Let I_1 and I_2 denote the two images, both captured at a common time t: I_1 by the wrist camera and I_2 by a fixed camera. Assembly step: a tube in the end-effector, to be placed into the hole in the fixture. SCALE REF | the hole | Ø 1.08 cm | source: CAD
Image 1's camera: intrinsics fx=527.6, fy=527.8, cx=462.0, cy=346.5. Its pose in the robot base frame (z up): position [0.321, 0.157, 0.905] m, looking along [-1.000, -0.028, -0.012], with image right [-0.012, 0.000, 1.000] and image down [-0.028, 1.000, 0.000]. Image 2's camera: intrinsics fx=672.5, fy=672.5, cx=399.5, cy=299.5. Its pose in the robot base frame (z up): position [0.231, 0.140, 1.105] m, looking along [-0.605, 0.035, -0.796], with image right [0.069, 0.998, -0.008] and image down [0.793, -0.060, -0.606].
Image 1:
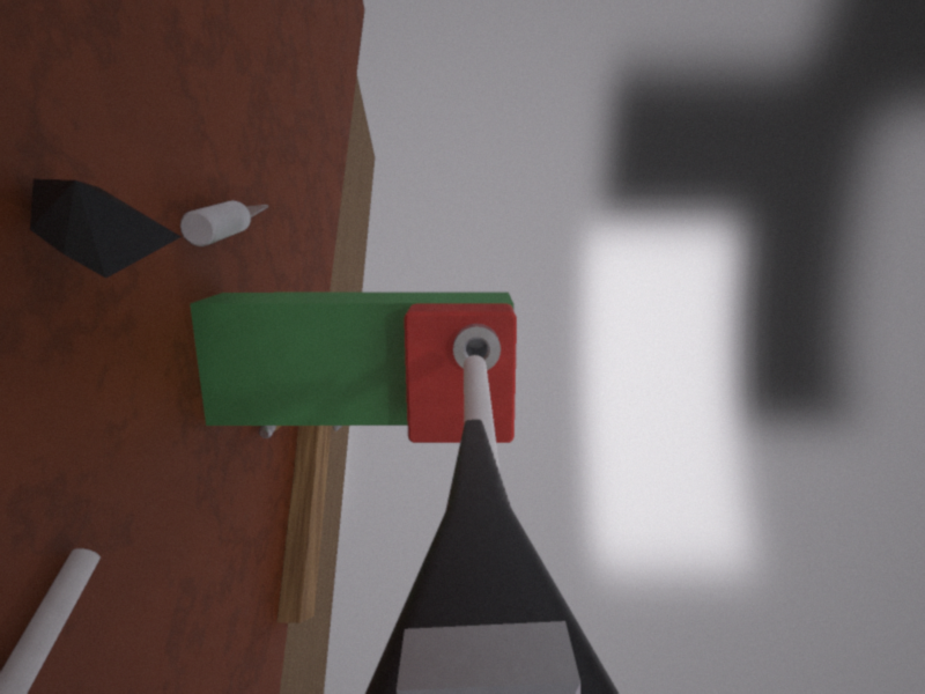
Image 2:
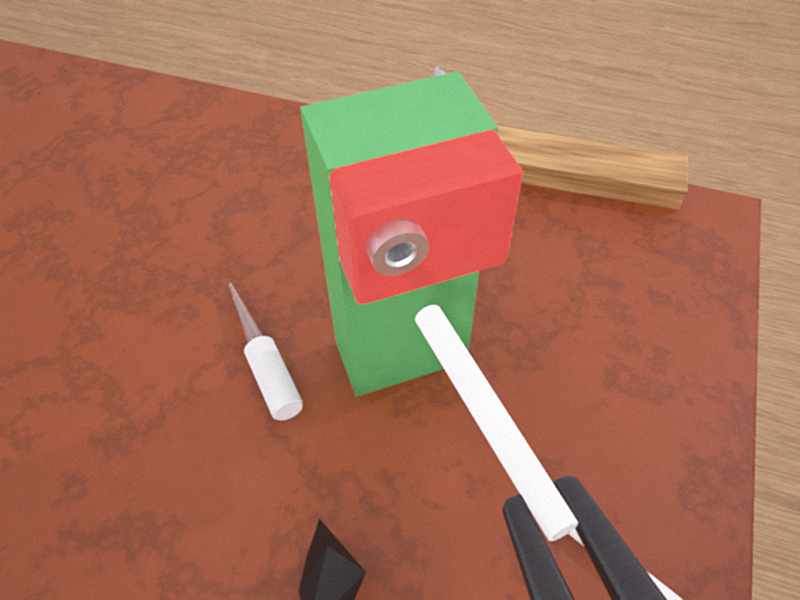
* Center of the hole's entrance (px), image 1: (476, 349)
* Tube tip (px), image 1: (474, 365)
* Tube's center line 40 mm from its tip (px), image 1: (477, 406)
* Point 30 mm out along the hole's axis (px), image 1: (477, 367)
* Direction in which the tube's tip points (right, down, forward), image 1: [-0.01, -0.34, 0.94]
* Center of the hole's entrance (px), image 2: (401, 254)
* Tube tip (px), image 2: (427, 314)
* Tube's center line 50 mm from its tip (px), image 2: (498, 427)
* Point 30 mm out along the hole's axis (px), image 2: (429, 313)
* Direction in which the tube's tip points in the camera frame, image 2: [-0.43, -0.71, 0.56]
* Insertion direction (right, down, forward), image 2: [-0.34, -0.75, 0.57]
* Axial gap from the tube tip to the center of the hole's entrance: 29.3 mm
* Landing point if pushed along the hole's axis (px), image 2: (400, 257)
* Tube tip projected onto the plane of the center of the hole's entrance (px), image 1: (474, 349)
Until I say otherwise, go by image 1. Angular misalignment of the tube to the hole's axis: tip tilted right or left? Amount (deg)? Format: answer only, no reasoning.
Left, 1°
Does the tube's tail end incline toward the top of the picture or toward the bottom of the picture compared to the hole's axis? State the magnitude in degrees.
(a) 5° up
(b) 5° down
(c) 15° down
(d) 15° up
b
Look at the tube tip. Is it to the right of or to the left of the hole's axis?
Left
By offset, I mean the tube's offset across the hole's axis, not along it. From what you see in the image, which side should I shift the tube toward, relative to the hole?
The right
